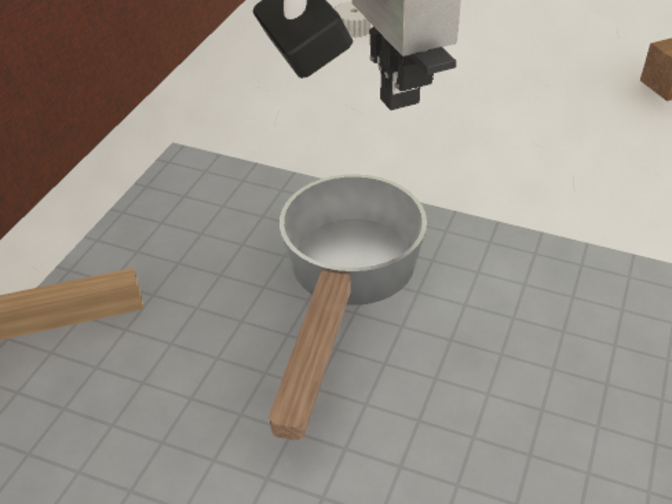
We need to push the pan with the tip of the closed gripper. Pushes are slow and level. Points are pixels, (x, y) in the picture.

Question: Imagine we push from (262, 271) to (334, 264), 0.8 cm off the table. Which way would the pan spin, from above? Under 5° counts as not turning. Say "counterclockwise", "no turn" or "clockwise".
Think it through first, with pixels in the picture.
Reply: In the picture, it goes mostly right.
The center of mass is at (349, 256). Projected to the push's height, it's at (349, 263).
The push's line passes through the center of mass.
Pushing right, through the center of mass, slides it with almost no turn.
Answer: no turn
